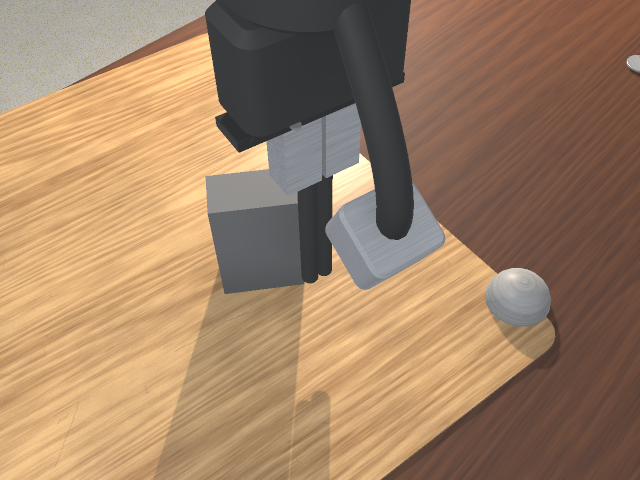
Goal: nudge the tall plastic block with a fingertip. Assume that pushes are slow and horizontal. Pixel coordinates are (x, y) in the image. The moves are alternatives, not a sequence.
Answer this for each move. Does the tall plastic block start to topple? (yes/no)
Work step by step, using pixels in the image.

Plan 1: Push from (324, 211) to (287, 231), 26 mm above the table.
Center of mass: (257, 233)
The push is 26 mm up, and the edge of the base is 28 mm past the center of mass.
Tipping takes table friction over about 1.1, and most tables have less.
Answer: no

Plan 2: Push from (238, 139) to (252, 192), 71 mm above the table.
Center of mass: (257, 233)
The push is 71 mm up, and the edge of the base is 15 mm past the center of mass.
Tipping takes table friction over about 0.2, and most tables have more.
Answer: yes

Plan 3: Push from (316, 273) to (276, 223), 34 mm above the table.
Center of mass: (257, 233)
The push is 34 mm up, and the edge of the base is 18 mm past the center of mass.
Tipping takes table friction over about 0.5, and most tables have less.
Answer: no
